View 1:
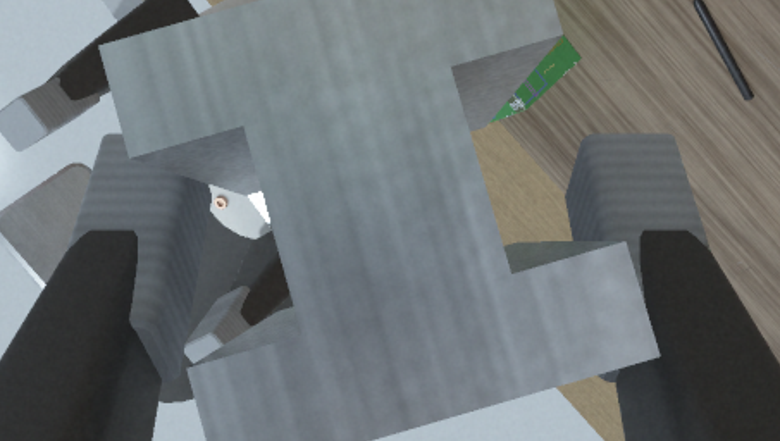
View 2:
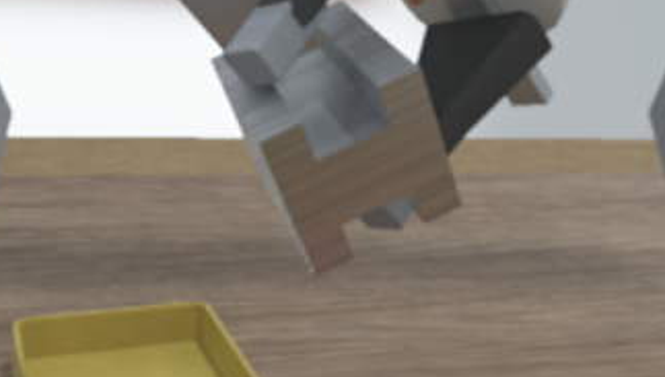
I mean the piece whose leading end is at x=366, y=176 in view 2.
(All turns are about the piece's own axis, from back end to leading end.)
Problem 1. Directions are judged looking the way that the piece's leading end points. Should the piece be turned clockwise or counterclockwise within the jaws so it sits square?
Clockwise
